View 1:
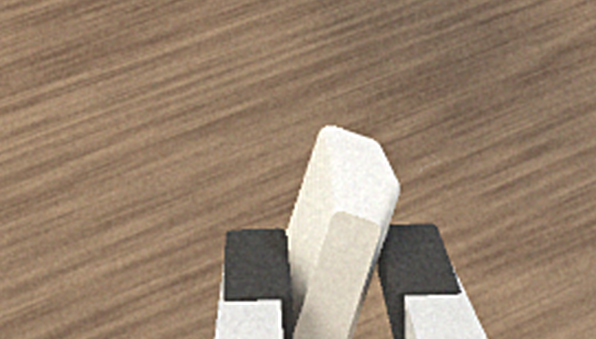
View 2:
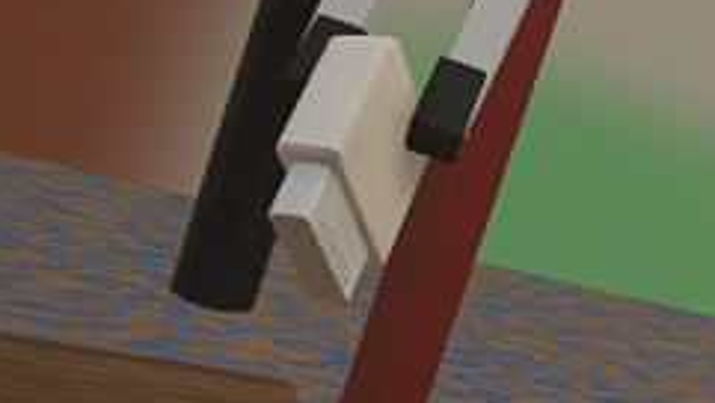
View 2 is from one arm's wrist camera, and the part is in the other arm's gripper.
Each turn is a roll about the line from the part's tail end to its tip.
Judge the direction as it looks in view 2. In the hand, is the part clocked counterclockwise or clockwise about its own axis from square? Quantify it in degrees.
20.7 deg counterclockwise
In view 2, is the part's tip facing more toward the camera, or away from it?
toward
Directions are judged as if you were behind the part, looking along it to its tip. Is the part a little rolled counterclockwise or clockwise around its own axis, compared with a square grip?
clockwise
